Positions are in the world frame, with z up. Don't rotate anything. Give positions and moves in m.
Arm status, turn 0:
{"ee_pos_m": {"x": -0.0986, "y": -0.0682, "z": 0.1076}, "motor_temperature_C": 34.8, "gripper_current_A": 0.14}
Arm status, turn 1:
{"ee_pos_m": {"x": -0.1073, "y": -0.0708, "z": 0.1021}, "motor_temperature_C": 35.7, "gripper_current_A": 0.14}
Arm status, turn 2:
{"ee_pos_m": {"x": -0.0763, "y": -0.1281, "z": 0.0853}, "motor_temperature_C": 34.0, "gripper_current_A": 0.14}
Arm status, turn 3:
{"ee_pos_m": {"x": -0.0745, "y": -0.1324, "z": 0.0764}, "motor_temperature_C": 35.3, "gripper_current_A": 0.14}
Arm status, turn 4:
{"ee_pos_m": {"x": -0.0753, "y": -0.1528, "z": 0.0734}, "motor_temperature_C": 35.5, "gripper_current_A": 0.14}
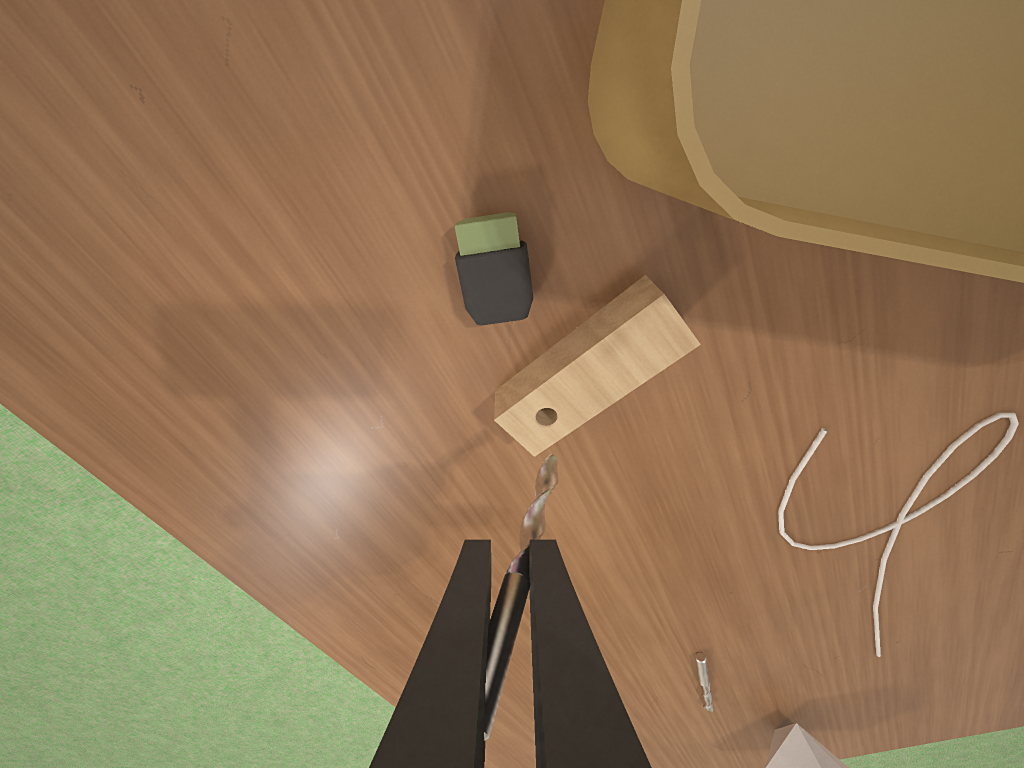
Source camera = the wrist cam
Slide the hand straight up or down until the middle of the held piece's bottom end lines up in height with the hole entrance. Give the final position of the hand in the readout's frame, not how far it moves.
{"x": -0.0753, "y": -0.1528, "z": 0.0498}

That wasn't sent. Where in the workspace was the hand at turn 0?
{"x": -0.0986, "y": -0.0682, "z": 0.1076}

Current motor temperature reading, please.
35.5 C
